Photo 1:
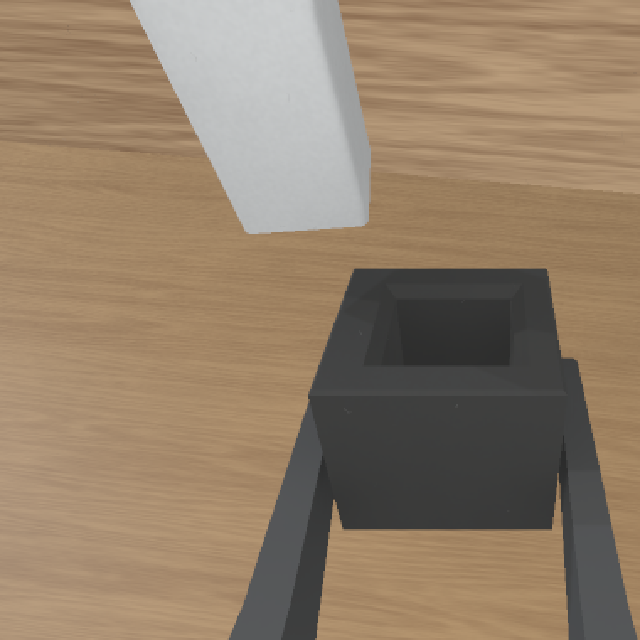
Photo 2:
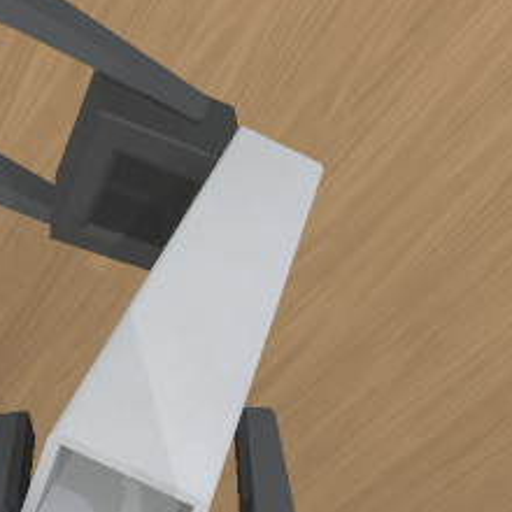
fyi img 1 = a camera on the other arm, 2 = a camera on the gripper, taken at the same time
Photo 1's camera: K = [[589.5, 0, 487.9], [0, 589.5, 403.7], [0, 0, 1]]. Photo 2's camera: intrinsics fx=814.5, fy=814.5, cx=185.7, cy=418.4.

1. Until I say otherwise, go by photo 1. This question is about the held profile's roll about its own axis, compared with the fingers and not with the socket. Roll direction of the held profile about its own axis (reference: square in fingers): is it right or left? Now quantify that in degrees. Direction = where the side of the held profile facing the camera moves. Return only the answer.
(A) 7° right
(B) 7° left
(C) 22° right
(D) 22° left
D
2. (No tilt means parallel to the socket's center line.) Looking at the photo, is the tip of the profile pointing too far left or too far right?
It's pointing too far right.
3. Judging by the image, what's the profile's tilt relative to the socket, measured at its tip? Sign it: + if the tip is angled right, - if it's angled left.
5°
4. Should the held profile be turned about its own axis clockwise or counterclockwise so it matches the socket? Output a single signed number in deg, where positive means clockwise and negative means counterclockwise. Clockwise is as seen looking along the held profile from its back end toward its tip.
+5
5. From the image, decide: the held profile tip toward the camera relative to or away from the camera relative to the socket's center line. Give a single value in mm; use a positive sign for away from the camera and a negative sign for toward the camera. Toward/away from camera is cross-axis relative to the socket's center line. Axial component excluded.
+22.4
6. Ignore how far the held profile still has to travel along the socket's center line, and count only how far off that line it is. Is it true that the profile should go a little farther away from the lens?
No
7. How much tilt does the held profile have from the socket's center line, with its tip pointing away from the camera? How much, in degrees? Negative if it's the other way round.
+19
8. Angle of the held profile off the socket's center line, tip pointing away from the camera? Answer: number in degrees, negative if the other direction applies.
+19
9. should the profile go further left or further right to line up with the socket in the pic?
further right
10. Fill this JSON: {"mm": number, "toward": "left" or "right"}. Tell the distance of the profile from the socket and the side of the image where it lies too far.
{"mm": 19.9, "toward": "left"}
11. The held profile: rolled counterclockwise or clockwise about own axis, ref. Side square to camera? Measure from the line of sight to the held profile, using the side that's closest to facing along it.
clockwise
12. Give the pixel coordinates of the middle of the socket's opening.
[450, 320]
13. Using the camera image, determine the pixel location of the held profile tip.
[310, 187]
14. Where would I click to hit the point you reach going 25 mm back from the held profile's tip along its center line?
[257, 33]
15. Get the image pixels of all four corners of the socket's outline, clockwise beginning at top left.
[394, 289], [511, 289], [516, 358], [378, 358]
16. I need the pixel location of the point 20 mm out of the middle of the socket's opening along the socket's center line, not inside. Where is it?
[444, 199]
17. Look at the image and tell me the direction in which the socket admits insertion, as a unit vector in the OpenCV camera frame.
[0.00, 0.76, 0.65]
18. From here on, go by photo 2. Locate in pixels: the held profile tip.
[263, 186]
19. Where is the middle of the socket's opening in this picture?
[143, 208]
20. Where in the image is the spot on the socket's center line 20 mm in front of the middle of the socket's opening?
[145, 258]
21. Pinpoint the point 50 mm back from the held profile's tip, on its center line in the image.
[211, 297]
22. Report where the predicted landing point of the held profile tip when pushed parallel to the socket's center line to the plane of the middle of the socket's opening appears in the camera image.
[255, 151]
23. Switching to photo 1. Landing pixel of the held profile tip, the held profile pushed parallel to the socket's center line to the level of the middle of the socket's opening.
[326, 267]
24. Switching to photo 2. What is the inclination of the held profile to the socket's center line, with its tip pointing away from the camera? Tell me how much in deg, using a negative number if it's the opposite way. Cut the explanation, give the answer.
+12
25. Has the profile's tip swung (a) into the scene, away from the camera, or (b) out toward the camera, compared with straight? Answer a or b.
a
